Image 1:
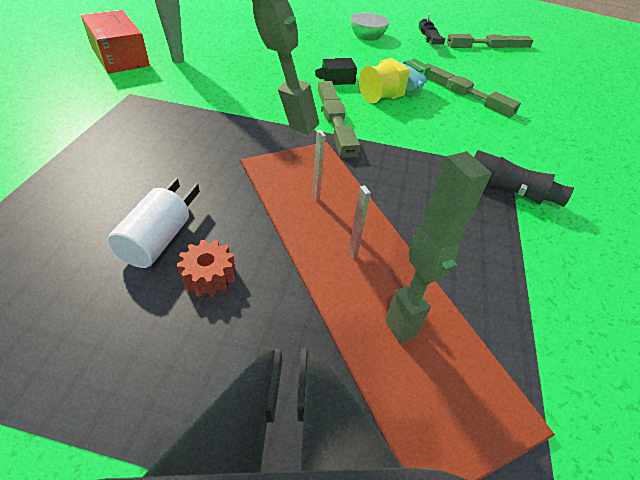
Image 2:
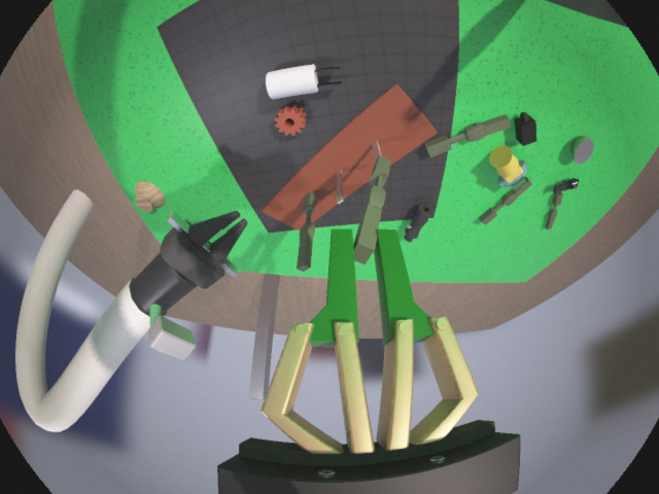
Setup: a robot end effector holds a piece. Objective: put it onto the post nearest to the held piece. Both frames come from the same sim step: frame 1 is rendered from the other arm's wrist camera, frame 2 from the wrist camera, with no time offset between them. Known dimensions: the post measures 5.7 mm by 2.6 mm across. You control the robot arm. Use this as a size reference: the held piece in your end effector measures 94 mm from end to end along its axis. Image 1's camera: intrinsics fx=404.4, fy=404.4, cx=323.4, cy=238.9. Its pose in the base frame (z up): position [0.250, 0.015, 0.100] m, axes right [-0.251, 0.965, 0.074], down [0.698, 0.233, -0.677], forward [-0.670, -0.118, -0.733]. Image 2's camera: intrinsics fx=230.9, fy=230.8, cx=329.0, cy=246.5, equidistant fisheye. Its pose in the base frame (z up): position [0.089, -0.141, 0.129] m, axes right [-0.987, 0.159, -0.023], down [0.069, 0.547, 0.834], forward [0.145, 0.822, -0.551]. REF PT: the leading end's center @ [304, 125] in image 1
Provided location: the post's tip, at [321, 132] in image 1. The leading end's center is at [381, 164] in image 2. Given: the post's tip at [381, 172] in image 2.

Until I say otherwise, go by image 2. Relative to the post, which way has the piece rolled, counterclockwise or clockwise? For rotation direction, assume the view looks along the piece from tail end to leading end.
counterclockwise
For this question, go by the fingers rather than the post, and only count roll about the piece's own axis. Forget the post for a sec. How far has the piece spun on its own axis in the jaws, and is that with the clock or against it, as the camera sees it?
15 degrees with the clock
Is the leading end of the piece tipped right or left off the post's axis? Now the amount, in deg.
10° right
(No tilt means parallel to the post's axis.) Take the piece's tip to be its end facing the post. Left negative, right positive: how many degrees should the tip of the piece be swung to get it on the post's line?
-10°
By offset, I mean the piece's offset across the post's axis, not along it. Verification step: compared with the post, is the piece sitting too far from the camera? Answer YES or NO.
NO
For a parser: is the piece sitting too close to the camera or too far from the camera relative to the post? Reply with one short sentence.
It is too close to the camera.
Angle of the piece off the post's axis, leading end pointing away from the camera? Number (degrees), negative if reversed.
14
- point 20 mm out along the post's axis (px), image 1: [324, 96]
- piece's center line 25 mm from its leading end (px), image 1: [293, 84]
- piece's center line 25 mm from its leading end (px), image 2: [378, 180]
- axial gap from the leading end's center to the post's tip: 2 mm
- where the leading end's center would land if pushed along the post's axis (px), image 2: [381, 163]
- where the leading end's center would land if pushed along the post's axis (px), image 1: [304, 129]
